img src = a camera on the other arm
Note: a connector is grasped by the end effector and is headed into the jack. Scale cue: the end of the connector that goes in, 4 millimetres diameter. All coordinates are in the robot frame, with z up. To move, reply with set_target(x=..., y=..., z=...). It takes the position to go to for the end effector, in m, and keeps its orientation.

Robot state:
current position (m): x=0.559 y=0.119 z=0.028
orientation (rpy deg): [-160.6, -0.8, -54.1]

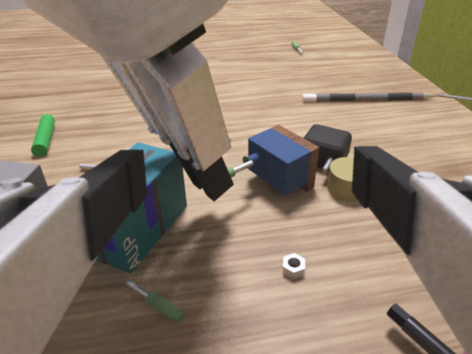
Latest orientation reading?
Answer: [-160.6, -0.8, -54.1]
